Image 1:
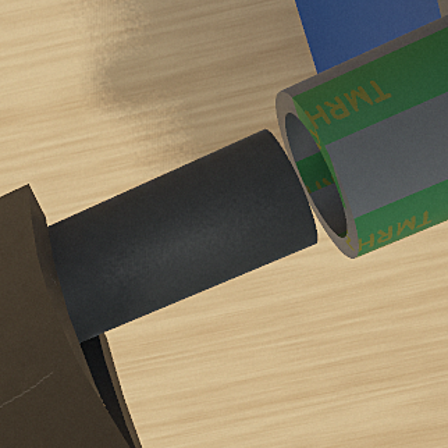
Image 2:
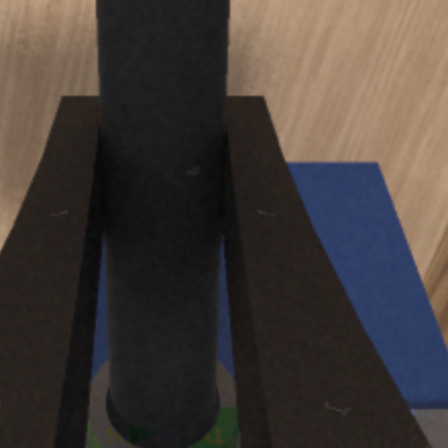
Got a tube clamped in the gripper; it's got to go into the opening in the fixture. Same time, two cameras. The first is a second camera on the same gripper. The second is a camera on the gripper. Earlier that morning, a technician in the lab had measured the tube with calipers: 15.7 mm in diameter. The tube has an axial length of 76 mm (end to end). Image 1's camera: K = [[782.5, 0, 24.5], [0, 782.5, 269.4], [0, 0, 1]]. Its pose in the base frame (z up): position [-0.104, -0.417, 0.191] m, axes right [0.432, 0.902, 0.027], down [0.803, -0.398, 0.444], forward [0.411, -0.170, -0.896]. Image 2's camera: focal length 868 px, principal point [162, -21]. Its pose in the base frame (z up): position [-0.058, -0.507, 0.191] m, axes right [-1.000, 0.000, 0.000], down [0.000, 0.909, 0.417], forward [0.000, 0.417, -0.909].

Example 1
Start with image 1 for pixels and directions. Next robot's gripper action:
It's lined up and straight, so push it straight in.
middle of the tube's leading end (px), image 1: [289, 186]
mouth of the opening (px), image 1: [314, 175]
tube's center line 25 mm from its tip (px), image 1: [105, 266]
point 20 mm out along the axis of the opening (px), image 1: [165, 240]
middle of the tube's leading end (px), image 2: [162, 384]
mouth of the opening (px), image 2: [162, 400]
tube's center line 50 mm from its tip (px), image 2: [162, 93]
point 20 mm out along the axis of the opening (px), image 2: [162, 298]
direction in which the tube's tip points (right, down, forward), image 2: [0.00, 0.91, 0.42]
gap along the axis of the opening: 3.3 mm
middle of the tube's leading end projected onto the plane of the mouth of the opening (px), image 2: [162, 400]
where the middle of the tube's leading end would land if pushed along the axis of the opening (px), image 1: [314, 175]

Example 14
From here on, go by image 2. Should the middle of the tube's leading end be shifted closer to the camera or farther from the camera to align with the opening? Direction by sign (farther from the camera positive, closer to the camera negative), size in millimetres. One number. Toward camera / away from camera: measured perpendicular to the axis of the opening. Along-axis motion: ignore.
0.0
